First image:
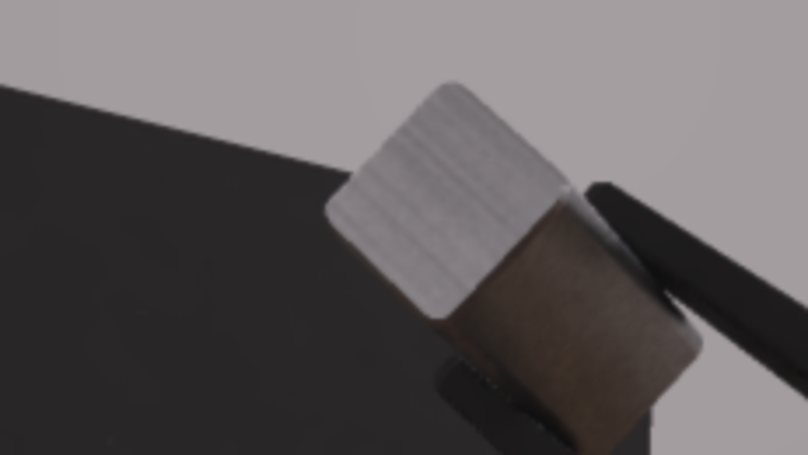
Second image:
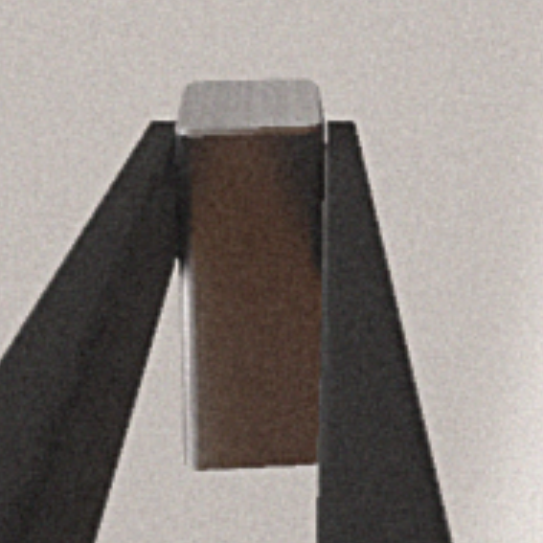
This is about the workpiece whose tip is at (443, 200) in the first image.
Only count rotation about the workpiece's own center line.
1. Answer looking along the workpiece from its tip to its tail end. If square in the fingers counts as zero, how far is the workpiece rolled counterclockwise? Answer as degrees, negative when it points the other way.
-4
